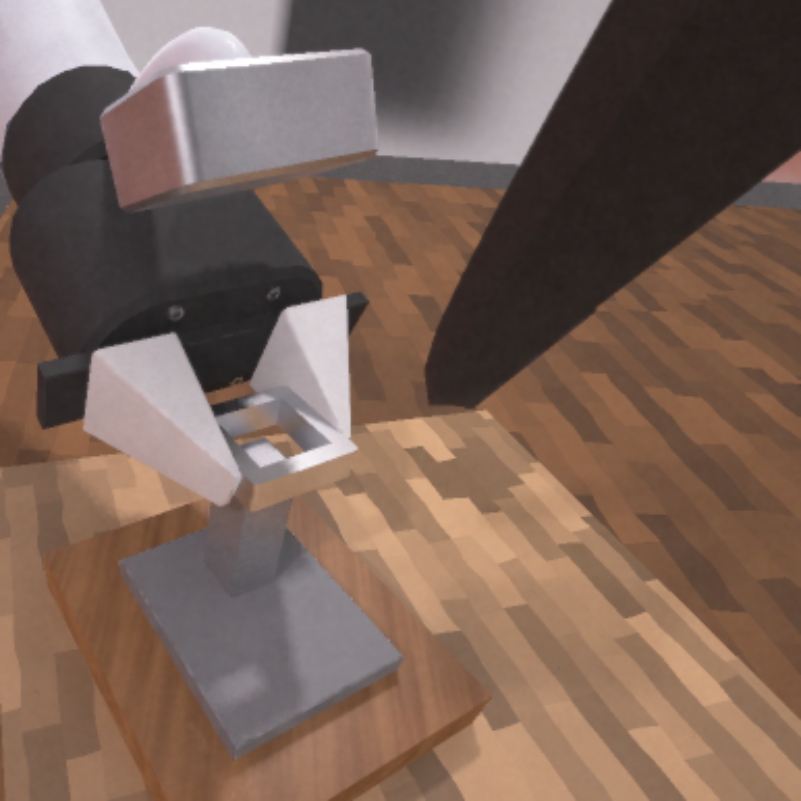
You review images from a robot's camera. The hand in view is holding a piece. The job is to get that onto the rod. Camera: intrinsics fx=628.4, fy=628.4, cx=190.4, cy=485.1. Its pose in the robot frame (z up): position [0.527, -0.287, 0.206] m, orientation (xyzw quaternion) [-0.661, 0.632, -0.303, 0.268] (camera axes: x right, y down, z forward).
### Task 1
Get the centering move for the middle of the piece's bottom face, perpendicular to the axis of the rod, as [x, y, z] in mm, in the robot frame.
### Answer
[1.8, 2.3, 0.0]

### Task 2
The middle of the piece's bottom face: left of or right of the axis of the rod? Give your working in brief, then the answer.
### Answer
Leading end at [266, 457], rod at [258, 457]
Gap along the axis ≈ 1.5 mm
Pushed straight on, it lands at [266, 461]
Its miss has a component of 8.4 px right
Scale that way ≈ 3.27 px/mm
Offset = 8.4 / 3.27 = 2.6 mm
Answer: right

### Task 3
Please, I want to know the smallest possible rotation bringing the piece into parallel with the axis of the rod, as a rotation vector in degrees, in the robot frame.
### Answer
[0, 0, 0]
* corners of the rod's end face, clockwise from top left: [225, 449], [264, 437], [291, 464], [251, 478]
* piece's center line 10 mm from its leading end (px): [271, 431]
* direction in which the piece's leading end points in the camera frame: [-0.06, 0.74, 0.67]
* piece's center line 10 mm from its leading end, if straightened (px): [271, 431]
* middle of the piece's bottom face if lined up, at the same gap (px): [258, 453]
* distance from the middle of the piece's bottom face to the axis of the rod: 2.9 mm
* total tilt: 0°
